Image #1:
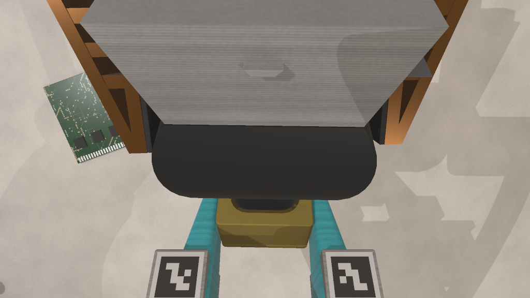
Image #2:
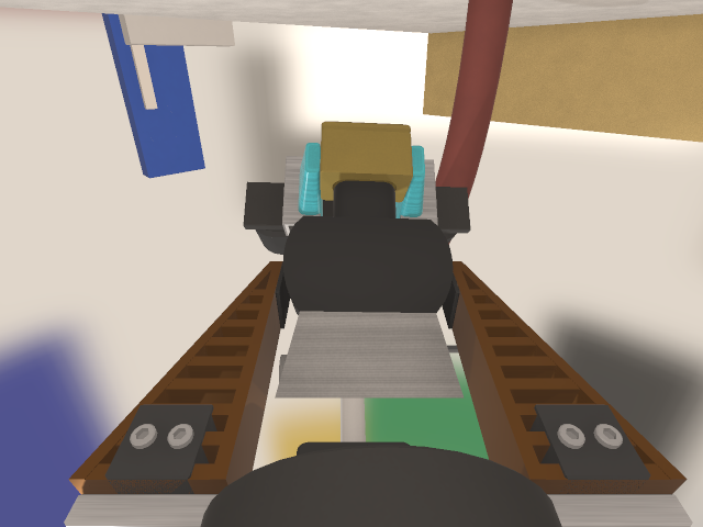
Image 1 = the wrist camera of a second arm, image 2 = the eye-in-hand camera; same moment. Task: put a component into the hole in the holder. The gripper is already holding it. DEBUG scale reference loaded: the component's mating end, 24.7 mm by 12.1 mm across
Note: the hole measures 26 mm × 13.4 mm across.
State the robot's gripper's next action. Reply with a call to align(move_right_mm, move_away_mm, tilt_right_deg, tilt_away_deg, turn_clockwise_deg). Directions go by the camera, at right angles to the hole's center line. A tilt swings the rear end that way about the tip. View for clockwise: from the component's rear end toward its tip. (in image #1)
align(0.1, -0.2, 0, 0, 0)
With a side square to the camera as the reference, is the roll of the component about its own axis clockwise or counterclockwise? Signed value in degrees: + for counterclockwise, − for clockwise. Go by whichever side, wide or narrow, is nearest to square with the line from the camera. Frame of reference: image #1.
-1
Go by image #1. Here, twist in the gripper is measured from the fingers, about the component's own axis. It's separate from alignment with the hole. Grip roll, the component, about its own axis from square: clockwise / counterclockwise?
Clockwise
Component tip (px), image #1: (264, 196)
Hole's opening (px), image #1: (265, 196)
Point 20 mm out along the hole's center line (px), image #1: (265, 167)
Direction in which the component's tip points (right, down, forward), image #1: [0.00, 0.60, 0.80]
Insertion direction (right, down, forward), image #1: [0.00, 0.61, 0.80]
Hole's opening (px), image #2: (364, 188)
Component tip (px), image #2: (364, 188)
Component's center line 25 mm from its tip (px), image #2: (364, 246)
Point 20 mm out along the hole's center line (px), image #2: (365, 234)
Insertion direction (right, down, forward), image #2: [0.00, -0.95, 0.32]
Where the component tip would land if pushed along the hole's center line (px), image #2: (364, 188)
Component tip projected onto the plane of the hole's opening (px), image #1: (264, 196)
